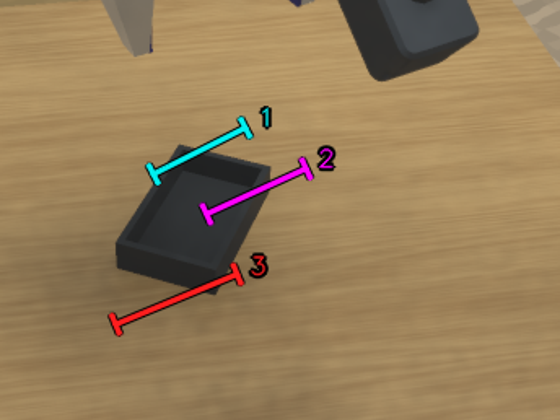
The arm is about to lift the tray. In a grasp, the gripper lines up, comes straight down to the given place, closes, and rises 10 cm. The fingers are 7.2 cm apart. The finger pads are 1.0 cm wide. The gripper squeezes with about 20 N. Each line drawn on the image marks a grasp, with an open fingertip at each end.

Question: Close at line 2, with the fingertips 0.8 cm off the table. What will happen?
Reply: It's held firmly, and lifts cleanly.
